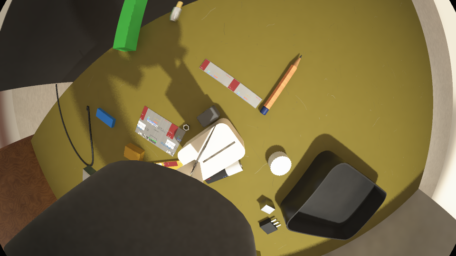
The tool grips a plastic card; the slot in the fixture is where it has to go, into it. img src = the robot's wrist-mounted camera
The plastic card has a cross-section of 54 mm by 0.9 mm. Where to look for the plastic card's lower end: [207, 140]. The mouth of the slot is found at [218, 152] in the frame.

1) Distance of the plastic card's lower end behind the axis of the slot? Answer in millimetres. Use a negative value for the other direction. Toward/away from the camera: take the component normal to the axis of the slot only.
-13.4
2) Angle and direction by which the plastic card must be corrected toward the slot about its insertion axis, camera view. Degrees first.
25° clockwise
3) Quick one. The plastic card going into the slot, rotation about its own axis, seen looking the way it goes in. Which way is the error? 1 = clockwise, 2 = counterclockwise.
2
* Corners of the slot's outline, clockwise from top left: [202, 161], [234, 140], [235, 142], [203, 163]
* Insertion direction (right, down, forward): [0.04, -0.25, 0.97]
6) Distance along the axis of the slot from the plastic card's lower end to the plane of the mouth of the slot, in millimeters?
Unclear at this size: roughly 0 to 23 mm. A closer look would settle it.
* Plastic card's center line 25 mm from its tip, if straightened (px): [204, 146]
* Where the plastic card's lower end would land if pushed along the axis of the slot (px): [207, 139]
